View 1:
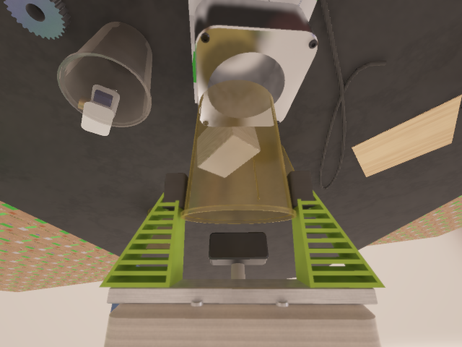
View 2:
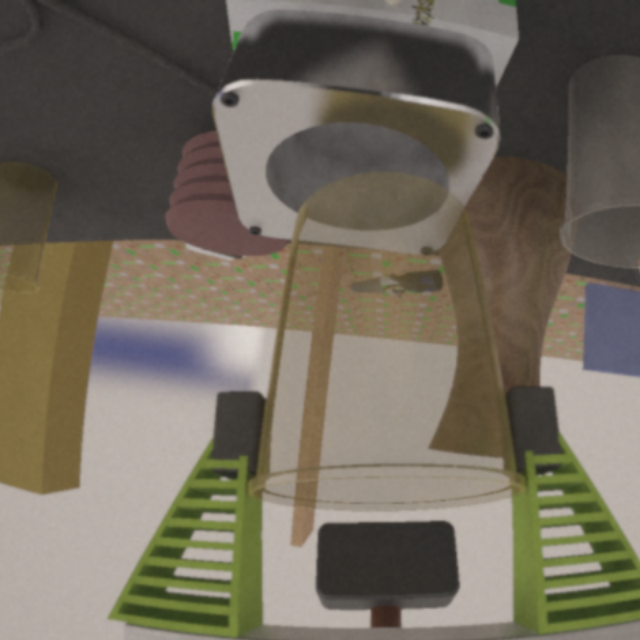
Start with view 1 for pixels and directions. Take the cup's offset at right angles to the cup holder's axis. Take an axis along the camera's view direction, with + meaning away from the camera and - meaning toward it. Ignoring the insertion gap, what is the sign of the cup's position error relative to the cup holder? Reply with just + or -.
-

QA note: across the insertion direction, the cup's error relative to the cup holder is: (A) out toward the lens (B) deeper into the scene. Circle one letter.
A

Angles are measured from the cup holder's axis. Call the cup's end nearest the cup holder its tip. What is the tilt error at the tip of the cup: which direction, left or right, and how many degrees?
Right, 7°

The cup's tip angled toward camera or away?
toward

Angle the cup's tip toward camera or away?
away

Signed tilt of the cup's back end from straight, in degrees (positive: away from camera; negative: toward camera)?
+7°

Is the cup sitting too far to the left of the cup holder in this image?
Yes

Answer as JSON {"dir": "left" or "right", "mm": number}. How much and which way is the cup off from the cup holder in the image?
{"dir": "left", "mm": 8.2}

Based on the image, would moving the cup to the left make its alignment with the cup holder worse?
Yes
